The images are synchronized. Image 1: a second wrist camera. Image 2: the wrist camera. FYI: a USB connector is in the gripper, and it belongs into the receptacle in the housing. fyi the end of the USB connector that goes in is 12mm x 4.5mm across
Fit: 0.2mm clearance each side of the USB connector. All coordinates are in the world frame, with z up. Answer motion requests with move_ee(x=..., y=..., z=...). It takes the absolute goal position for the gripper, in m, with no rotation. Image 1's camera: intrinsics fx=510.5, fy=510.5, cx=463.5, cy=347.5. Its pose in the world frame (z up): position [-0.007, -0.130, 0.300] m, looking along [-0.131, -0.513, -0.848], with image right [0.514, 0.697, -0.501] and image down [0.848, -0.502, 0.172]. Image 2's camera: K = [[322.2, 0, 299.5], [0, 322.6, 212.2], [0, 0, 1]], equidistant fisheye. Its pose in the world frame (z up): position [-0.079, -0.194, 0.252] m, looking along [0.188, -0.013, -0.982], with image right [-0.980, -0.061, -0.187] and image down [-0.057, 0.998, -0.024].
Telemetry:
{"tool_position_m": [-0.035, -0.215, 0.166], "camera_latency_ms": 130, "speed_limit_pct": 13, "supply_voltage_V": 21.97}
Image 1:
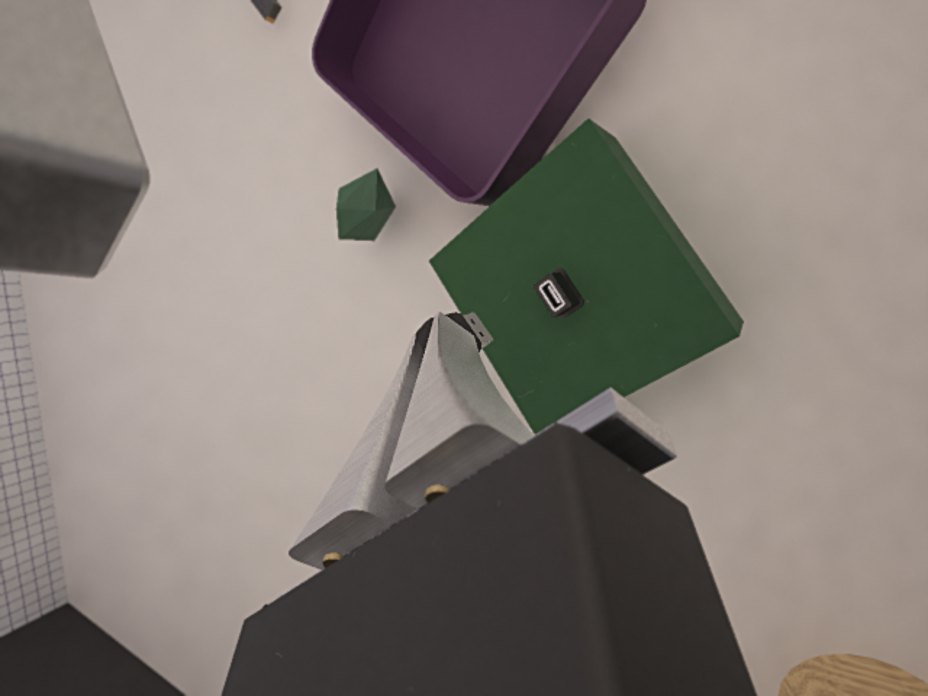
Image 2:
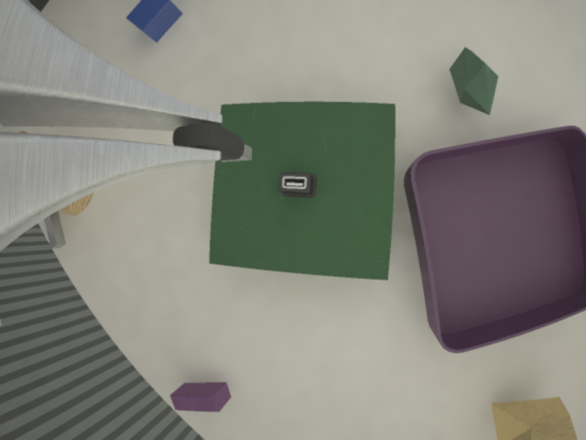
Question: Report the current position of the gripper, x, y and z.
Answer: [-0.035, -0.215, 0.166]

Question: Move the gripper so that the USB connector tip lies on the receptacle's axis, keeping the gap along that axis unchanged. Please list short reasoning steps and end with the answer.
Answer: Now at [-0.035, -0.215, 0.166]
Move by [-0.006, 0.001, 0.000]
x: -0.035 - 0.006 = -0.041
y: -0.215 + 0.001 = -0.214
z: 0.166 + 0.000 = 0.166
Answer: move_ee(x=-0.041, y=-0.214, z=0.166)
